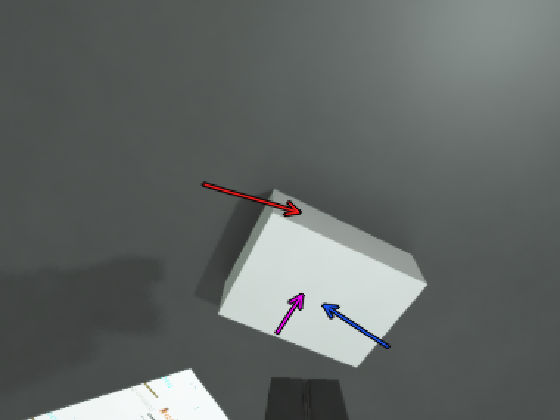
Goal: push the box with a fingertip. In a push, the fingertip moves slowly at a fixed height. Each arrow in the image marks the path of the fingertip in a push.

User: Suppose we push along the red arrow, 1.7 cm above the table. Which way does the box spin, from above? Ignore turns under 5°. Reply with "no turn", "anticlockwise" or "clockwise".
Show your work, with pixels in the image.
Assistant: The push goes from (204, 184) to (298, 212).
In the image, it goes mostly right.
The center of mass is at (317, 283).
The push's line passes above the center of mass.
Pushing right, above the center of mass, turns it clockwise.
Answer: clockwise
